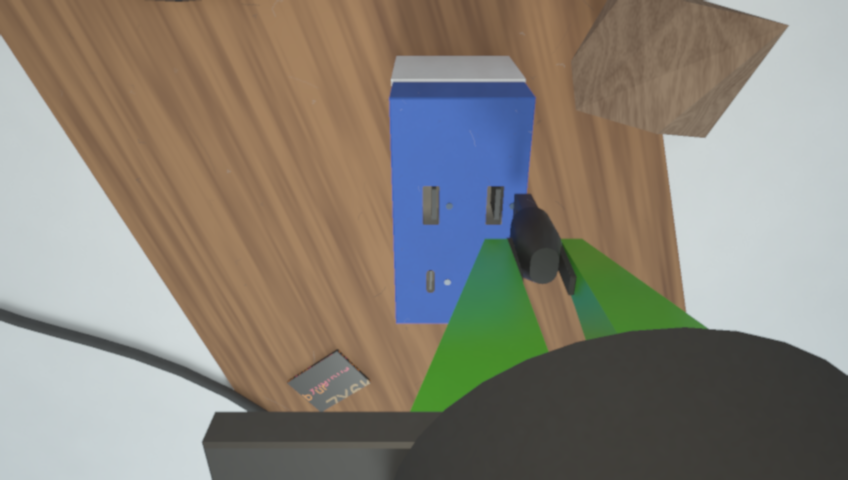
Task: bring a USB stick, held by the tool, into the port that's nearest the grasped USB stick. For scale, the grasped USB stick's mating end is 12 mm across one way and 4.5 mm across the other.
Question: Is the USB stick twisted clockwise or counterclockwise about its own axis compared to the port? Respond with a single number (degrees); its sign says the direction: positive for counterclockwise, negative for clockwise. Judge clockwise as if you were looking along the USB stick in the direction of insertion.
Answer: 0
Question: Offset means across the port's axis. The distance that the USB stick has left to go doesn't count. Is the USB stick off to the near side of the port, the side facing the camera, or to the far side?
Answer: near
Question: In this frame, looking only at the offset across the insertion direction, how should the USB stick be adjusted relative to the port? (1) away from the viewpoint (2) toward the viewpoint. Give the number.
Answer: 1
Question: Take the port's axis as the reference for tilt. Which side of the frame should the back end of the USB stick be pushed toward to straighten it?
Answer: Left
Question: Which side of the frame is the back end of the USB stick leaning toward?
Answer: Right
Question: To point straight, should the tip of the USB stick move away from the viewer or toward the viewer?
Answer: toward
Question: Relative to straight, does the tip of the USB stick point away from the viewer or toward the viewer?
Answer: away
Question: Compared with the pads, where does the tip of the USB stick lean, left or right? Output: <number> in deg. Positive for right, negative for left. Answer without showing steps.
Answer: -1
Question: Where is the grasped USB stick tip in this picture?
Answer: [521, 214]
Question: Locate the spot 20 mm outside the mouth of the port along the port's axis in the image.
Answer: [503, 238]
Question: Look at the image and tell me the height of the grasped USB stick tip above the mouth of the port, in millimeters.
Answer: 11.7
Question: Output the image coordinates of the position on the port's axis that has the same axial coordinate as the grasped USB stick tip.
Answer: [499, 224]
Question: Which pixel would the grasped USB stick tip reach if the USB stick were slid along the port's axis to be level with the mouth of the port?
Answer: [514, 196]
